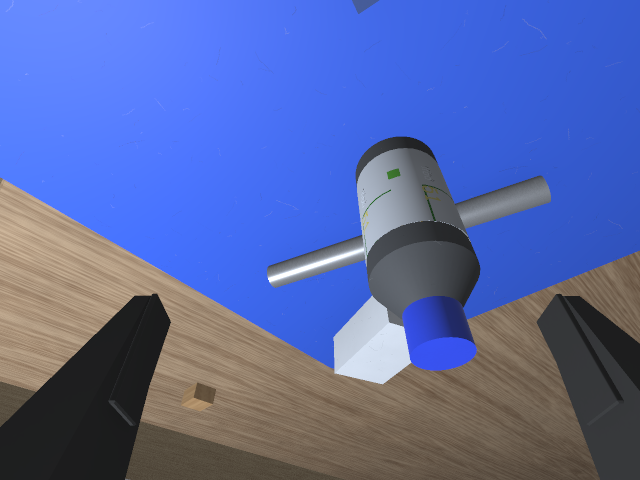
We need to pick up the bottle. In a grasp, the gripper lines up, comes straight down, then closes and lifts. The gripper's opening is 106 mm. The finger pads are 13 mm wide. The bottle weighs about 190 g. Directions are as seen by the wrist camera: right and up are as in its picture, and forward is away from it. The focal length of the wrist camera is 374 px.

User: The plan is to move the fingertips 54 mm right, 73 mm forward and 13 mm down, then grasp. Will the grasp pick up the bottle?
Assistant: Yes

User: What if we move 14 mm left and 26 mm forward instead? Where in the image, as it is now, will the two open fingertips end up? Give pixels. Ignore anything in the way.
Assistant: (155, 294) and (460, 294)

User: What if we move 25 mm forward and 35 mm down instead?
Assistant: (195, 395) and (501, 395)
